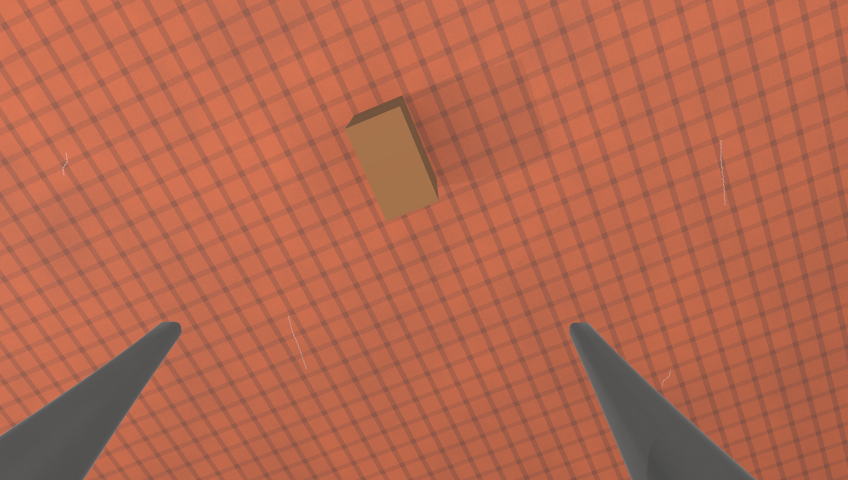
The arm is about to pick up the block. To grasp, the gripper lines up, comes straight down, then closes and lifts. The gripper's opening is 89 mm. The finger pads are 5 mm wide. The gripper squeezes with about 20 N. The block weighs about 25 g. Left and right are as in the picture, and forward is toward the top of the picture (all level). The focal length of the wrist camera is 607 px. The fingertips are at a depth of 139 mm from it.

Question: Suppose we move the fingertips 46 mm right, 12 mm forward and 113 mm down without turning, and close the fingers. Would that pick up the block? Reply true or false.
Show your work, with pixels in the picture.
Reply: Open fingertips: (397, 166) and (620, 166)
Their height above the table: 19 mm
Way in: a finger hits the block at (392, 169).
Answer: false
